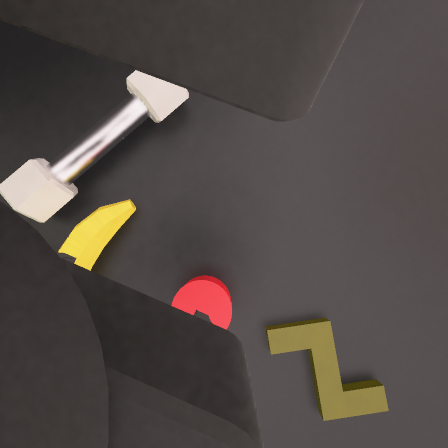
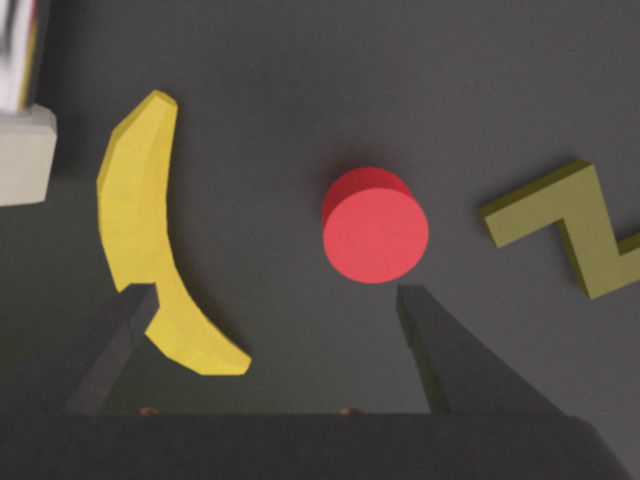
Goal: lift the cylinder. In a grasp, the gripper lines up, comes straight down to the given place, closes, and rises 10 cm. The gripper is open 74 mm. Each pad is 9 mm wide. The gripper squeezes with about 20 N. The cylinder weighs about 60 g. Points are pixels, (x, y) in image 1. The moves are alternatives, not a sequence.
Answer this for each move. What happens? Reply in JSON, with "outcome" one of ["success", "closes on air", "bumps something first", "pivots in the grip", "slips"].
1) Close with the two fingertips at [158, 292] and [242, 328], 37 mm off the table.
{"outcome": "closes on air"}
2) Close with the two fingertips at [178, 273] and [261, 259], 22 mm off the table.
{"outcome": "closes on air"}
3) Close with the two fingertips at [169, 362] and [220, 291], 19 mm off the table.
{"outcome": "bumps something first"}
